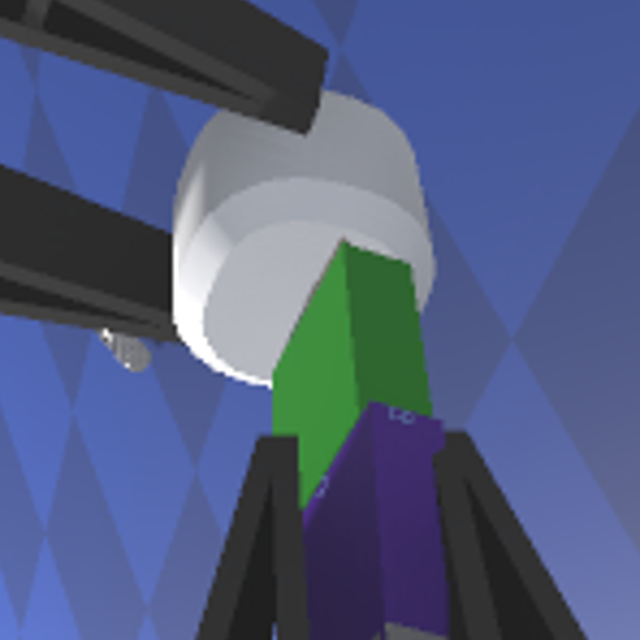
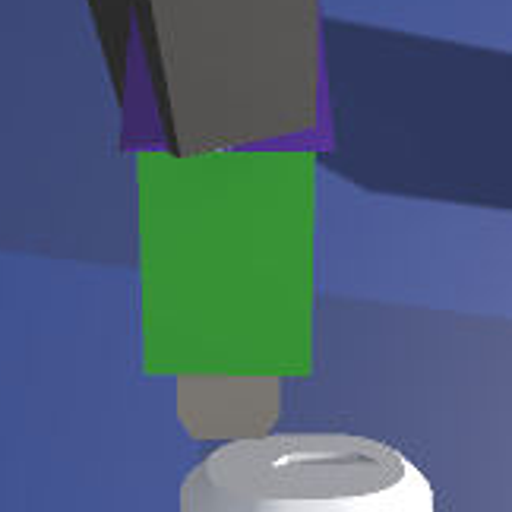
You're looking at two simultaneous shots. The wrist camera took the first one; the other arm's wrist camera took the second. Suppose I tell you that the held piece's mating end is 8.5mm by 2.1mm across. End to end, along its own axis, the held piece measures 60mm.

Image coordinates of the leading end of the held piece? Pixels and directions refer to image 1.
(334, 267)
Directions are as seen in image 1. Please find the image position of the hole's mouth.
(310, 327)
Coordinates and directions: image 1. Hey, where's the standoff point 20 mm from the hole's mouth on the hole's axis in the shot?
(326, 507)
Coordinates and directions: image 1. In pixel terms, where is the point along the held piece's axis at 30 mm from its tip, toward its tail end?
(360, 569)
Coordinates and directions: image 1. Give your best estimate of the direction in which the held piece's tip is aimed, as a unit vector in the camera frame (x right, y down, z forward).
[0.02, -0.62, 0.78]
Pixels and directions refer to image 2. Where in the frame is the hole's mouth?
(323, 458)
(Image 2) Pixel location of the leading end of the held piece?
(228, 436)
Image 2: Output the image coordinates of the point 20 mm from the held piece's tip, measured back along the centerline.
(227, 197)
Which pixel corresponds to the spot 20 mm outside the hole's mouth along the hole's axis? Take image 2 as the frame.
(325, 226)
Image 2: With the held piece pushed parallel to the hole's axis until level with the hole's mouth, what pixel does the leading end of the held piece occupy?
(229, 466)
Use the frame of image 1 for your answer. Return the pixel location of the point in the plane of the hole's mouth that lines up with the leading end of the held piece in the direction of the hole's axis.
(332, 246)
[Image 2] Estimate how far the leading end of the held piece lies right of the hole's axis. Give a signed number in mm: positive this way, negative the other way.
-8
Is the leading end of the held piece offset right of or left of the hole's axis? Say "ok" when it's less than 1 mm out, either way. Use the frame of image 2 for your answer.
Left
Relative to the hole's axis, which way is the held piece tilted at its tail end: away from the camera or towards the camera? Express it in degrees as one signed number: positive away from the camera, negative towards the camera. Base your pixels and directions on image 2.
-0.5
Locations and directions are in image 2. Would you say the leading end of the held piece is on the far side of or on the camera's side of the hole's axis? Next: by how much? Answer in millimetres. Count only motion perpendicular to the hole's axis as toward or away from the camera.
Camera's side, 2 mm
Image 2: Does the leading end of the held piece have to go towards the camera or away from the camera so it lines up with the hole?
Away
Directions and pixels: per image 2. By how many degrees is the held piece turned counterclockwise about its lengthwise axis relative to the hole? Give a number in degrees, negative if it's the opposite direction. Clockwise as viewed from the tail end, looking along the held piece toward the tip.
-2.4
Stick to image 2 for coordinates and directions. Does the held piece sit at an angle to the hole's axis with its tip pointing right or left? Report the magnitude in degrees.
Left, 1.1°
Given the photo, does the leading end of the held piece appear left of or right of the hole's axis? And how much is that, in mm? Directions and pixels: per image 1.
Right, 2 mm
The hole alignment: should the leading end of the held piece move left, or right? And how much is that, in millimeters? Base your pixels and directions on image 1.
Left, 2 mm
